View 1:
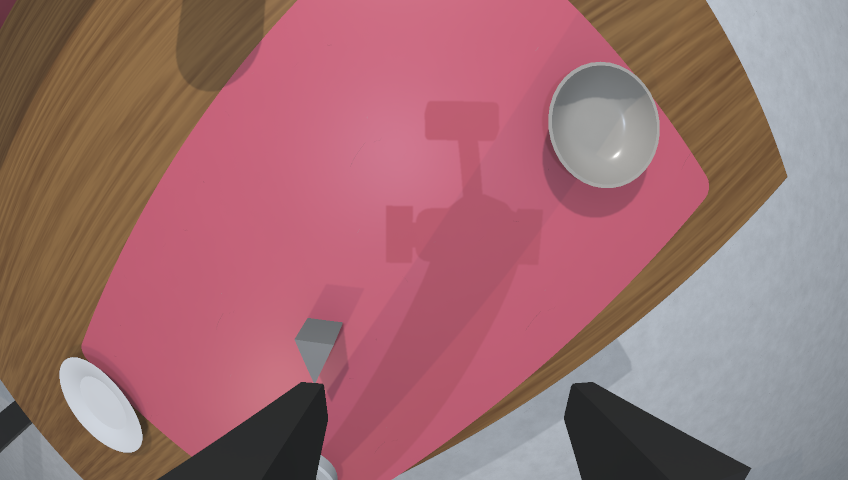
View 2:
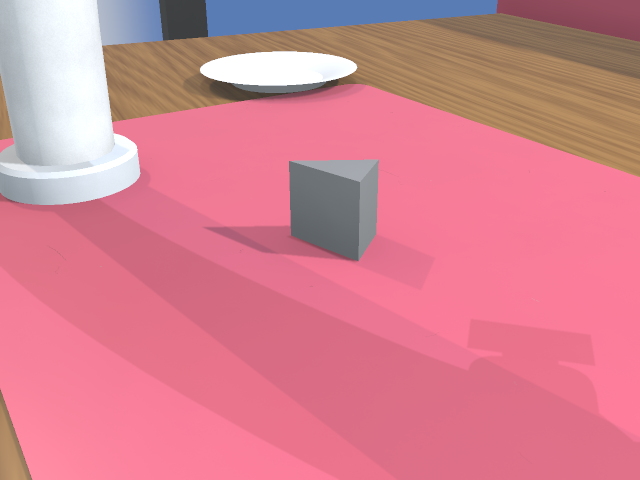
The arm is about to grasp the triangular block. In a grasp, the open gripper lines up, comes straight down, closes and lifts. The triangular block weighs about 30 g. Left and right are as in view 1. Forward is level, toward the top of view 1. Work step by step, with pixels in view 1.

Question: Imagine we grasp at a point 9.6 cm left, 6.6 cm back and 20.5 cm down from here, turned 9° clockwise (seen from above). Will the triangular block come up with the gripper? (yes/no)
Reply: Open fingertips: [278, 308] and [365, 325]
Their height above the table: 2.4 cm
Way in: clear.
Between the pads: nothing. They close 0.6 cm to the side of it.
Answer: no
